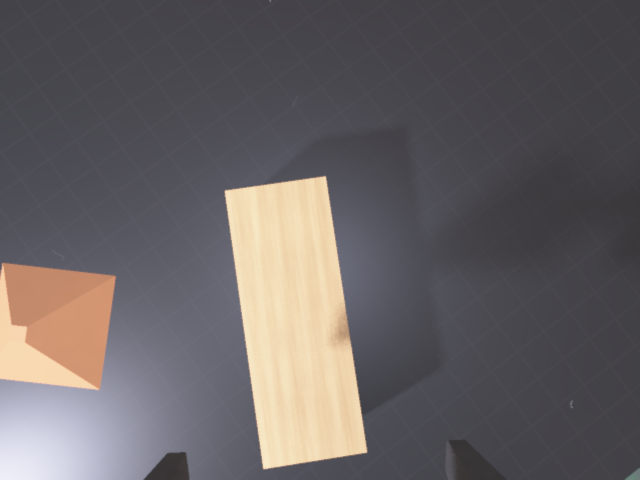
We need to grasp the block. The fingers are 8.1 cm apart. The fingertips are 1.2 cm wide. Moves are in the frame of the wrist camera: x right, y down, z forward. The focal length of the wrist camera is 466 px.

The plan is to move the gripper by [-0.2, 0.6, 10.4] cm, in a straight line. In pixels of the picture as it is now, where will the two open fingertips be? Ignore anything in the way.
[239, 382] and [390, 375]

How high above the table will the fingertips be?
-1.0 cm

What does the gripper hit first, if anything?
The table

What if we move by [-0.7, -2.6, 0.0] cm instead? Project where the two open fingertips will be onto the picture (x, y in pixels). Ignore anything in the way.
[166, 383] and [424, 373]

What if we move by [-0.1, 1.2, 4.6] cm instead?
[218, 440] and [414, 431]
